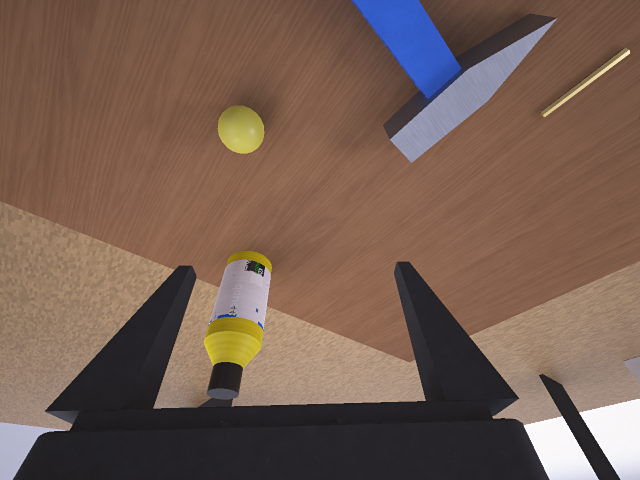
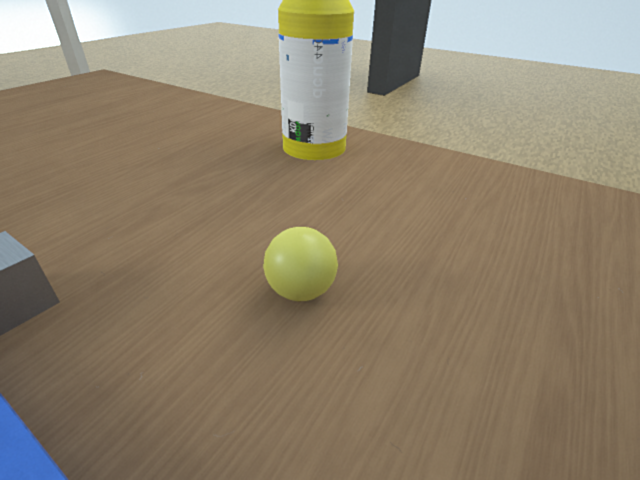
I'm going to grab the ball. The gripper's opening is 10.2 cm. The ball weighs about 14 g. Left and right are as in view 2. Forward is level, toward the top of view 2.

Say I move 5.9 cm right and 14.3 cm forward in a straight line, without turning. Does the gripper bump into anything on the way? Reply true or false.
false
